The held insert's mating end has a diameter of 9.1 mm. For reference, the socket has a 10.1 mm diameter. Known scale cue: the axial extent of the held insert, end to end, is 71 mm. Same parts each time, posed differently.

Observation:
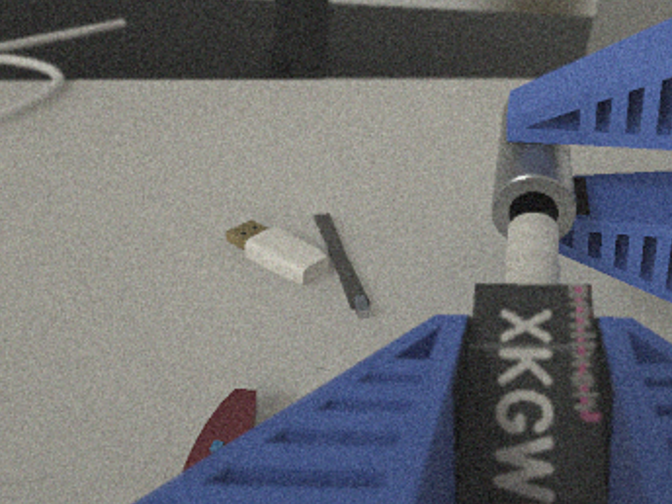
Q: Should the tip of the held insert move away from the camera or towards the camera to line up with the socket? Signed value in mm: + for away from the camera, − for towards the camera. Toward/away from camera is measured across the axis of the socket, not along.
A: 4.2
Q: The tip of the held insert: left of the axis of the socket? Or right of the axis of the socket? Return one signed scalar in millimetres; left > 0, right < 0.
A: 0.0
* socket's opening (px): [533, 213]

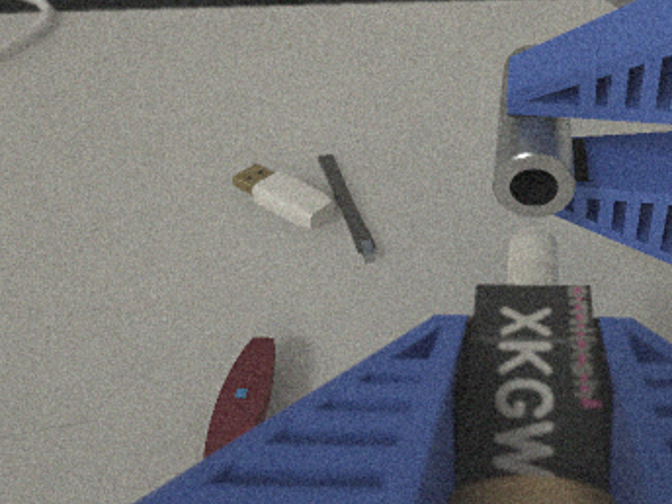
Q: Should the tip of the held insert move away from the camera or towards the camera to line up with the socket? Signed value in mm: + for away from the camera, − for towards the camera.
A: 0.0
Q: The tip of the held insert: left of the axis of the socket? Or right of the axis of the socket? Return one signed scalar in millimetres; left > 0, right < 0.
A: 0.0
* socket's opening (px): [533, 187]

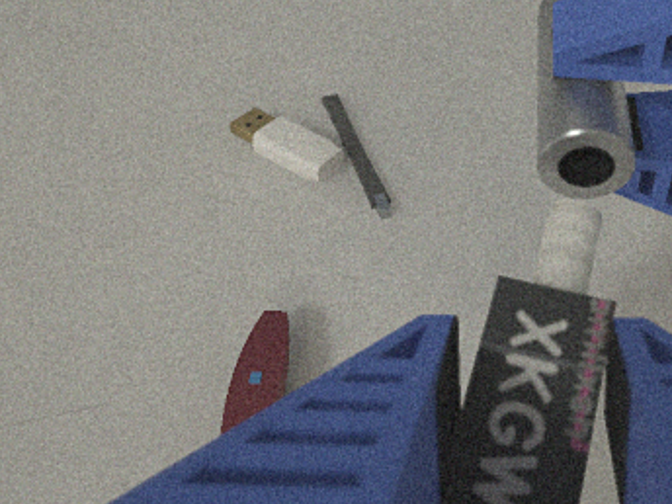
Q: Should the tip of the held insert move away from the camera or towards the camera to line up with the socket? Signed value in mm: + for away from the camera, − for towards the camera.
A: -3.5
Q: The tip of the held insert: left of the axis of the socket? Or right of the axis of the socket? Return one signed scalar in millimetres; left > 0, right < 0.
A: 2.1
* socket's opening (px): [586, 167]

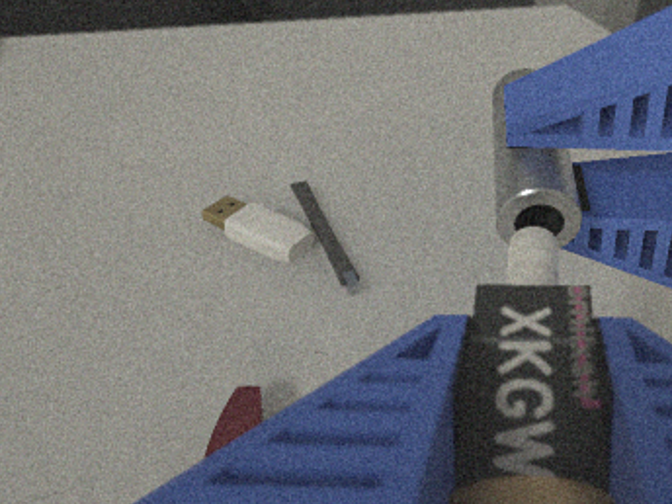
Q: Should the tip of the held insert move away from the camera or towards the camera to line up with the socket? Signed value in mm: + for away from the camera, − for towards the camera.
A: 2.5
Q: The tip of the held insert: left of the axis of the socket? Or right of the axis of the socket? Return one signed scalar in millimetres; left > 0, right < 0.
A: 1.5
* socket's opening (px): [539, 223]

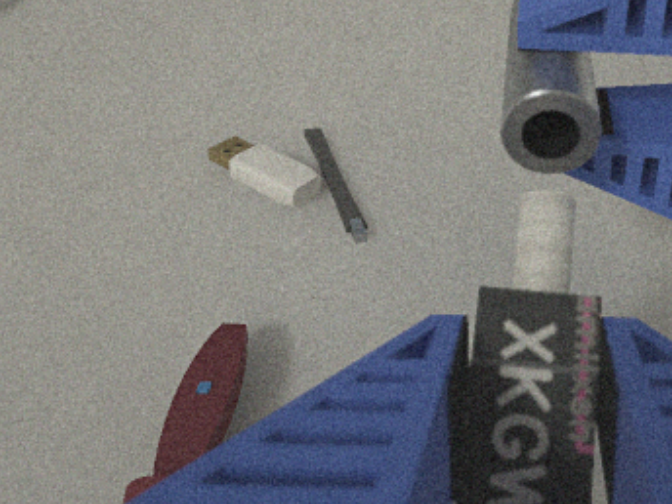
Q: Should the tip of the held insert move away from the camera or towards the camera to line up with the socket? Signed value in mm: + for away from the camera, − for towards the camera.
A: -6.9
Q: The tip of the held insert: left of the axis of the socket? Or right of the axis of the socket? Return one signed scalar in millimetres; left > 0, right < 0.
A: 0.6
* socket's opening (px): [550, 135]

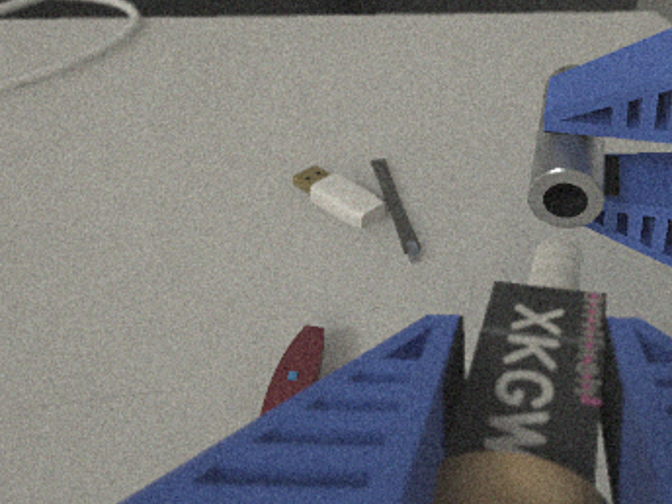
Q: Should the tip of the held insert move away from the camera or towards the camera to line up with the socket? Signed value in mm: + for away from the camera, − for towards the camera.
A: 5.6
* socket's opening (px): [565, 200]

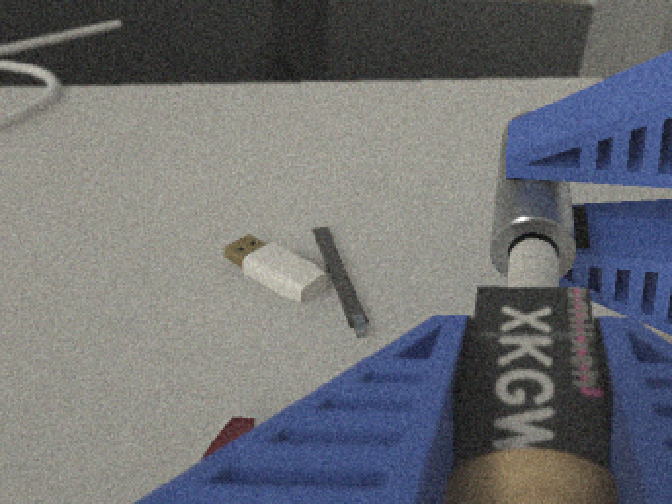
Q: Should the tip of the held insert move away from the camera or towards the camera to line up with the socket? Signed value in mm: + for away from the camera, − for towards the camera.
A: 2.6
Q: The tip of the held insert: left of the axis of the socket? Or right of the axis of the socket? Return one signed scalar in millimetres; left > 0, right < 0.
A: 0.0
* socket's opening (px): [533, 253]

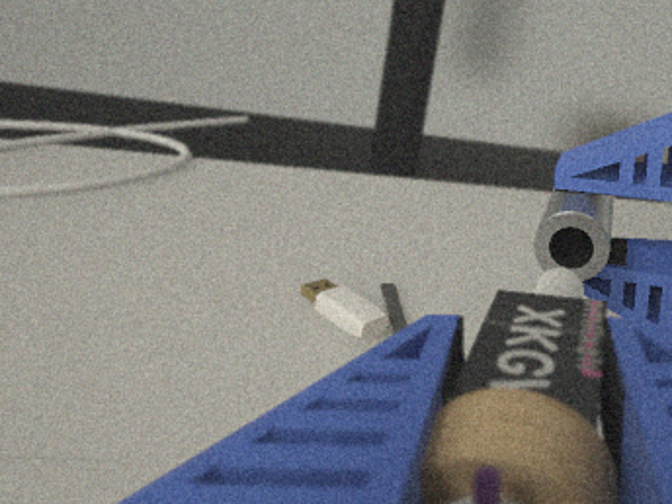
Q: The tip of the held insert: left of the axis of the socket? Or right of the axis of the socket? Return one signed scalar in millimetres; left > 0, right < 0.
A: 0.2
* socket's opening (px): [571, 247]
